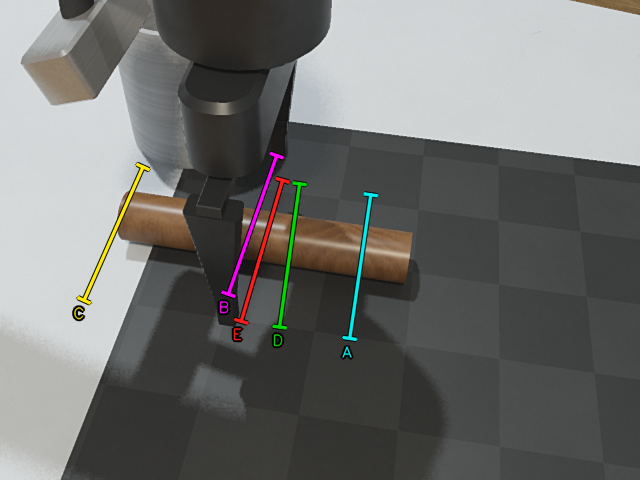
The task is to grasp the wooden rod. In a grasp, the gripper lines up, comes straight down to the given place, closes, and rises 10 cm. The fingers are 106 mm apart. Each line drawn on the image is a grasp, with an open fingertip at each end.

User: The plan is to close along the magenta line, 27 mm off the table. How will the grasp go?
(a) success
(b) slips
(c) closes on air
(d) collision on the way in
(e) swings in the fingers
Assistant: b

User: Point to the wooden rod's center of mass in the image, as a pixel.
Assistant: (265, 236)
